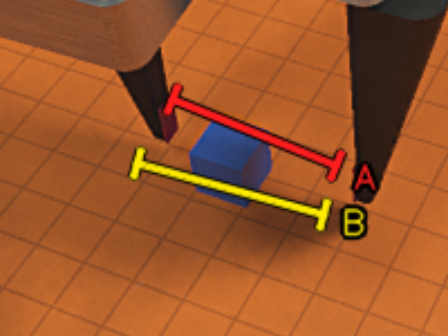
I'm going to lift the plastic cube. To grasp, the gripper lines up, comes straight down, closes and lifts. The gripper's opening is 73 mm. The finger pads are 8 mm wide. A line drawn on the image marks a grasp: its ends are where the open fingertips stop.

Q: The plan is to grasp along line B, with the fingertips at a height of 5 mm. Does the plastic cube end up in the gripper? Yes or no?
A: Yes
